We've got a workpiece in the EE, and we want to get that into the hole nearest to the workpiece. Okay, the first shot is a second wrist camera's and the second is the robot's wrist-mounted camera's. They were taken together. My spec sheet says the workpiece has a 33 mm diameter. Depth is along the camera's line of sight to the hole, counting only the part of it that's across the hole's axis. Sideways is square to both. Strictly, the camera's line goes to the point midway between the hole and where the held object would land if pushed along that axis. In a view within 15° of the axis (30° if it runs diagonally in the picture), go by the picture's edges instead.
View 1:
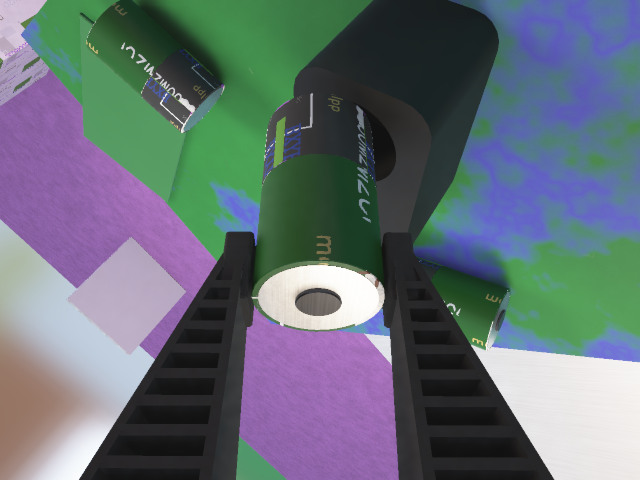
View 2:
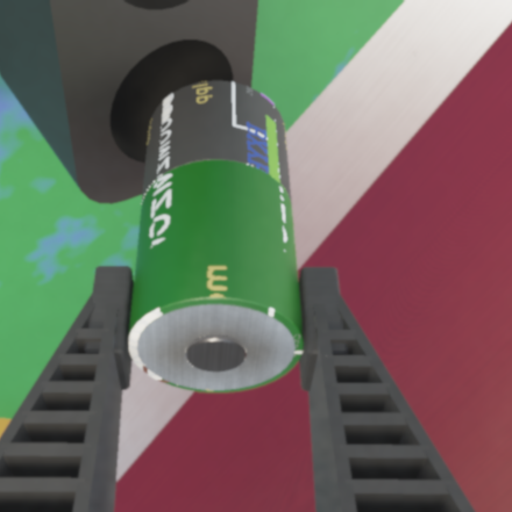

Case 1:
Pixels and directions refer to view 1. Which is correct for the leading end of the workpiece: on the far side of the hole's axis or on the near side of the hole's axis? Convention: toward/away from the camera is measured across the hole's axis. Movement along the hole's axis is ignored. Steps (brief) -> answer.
View 1: tip at [319, 135], hole at [350, 142]
View 2: tip at [217, 136], hole at [173, 105]
Let g be the gap along the axis, d the offset away from view 1's camera, and s the offset to the right in view 1
s ≈ -9.1 mm
In view 1 it looks 4.6 mm out along the axis: 0.76 g + 0.65 d + 0.02 s = 4.6
In view 2 it looks 12.4 mm out along the axis: 0.7 g - 0.37 d - 0.62 s = 12.4
Solving: g = 8.4 mm, d = -2.4 mm
Answer: near side
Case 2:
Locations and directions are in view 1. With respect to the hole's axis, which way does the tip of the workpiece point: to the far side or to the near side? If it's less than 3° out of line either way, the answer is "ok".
far side
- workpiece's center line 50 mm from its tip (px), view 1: [318, 264]
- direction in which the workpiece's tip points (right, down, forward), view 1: [0.00, -0.78, 0.62]
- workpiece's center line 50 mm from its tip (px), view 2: [216, 303]
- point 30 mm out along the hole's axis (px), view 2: [241, 178]
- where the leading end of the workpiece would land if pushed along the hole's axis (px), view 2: [199, 117]
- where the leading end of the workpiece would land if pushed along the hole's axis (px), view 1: [332, 120]
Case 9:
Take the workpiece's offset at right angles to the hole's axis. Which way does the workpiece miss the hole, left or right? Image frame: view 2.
right
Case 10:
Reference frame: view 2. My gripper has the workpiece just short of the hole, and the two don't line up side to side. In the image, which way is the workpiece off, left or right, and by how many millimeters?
Right, 2.4 mm
